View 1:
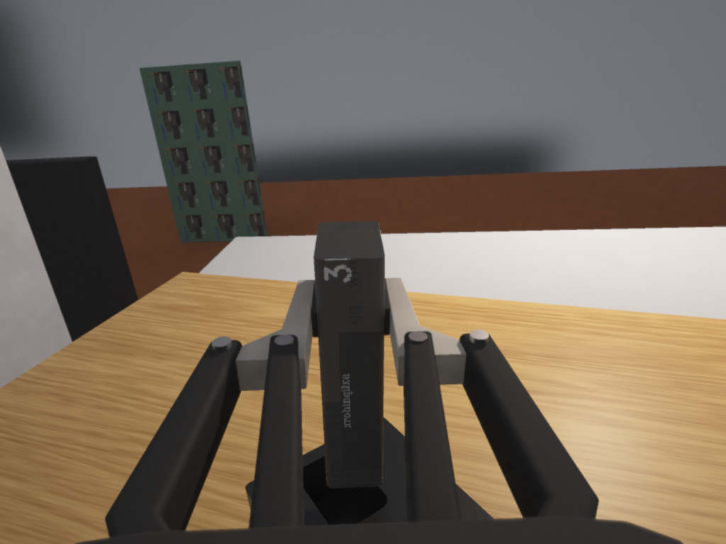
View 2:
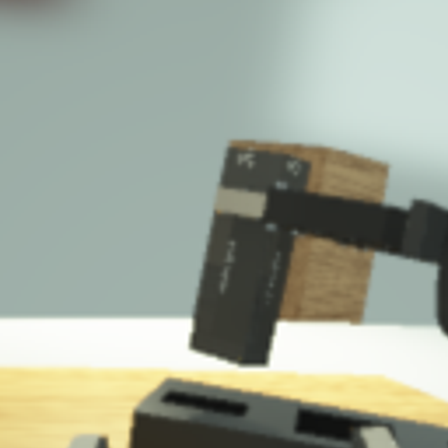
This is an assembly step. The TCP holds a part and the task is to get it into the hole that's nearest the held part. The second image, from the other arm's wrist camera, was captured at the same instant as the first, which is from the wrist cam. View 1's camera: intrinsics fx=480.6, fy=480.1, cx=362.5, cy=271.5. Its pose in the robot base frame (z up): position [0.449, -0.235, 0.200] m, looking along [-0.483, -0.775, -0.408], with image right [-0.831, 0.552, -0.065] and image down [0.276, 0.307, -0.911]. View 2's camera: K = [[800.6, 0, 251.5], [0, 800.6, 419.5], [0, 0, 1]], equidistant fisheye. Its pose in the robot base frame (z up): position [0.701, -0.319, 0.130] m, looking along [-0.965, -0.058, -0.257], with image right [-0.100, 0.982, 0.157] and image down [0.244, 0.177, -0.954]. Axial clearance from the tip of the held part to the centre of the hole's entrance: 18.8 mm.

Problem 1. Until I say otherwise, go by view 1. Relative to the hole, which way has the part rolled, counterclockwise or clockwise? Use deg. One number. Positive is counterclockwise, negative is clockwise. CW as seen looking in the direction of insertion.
-32

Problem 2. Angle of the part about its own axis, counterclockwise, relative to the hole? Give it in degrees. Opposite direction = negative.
-32

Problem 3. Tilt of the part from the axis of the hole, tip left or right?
left

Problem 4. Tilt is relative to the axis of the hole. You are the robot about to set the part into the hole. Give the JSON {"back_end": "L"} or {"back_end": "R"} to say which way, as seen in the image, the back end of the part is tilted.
{"back_end": "R"}

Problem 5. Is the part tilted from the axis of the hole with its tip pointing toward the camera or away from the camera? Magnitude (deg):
away, 1°

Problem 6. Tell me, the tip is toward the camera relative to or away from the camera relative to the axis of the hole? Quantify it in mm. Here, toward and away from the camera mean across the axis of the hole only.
toward, 3.0 mm
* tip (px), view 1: (354, 453)
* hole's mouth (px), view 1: (340, 486)
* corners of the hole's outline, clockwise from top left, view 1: (292, 472), (342, 446), (392, 501), (337, 536)
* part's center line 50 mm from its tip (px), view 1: (351, 336)
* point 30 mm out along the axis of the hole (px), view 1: (333, 425)
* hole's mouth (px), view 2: (205, 403)
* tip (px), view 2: (227, 358)
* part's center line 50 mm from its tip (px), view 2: (252, 236)
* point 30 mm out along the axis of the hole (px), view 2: (216, 330)
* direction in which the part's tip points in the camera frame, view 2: [-0.20, 0.95, 0.22]
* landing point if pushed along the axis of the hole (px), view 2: (220, 403)
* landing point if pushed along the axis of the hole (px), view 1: (357, 490)
